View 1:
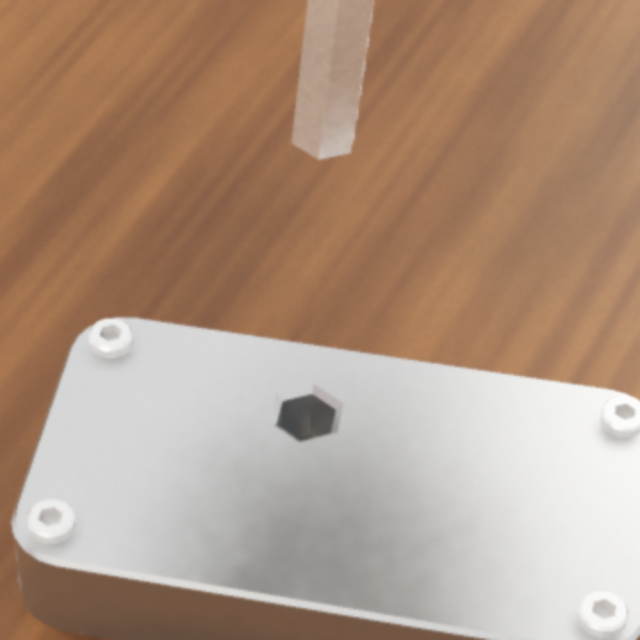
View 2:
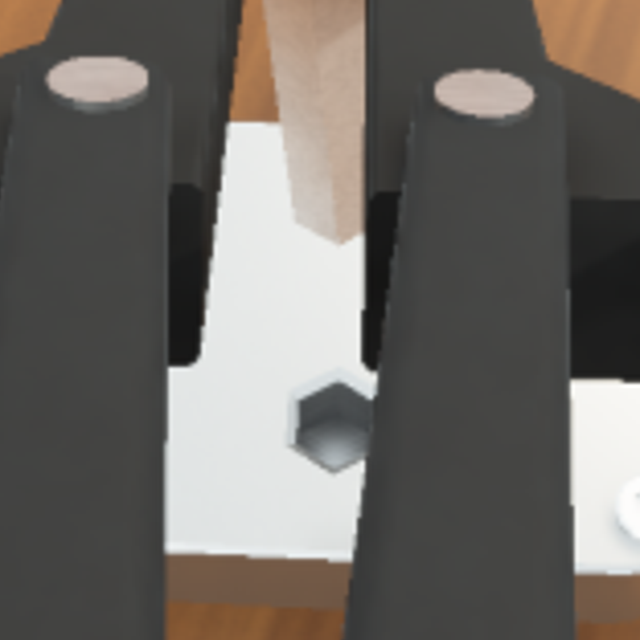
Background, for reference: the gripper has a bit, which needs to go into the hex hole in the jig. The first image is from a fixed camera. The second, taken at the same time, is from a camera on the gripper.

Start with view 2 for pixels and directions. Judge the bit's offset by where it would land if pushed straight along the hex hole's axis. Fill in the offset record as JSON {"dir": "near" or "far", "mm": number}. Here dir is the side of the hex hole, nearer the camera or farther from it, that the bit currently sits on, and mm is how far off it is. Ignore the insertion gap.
{"dir": "near", "mm": 0.7}
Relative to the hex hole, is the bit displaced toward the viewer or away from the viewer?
Toward the viewer
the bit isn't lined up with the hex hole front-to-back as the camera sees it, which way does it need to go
back, away from the camera
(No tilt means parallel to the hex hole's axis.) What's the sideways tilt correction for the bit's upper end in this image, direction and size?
Right, 3°
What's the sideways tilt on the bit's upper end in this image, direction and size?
Left, 3°
